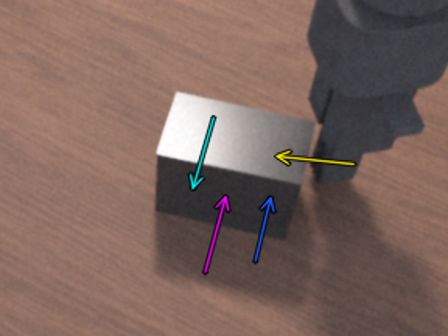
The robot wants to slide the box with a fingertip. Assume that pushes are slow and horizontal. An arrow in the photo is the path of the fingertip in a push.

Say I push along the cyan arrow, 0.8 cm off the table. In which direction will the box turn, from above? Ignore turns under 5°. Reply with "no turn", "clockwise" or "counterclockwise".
counterclockwise
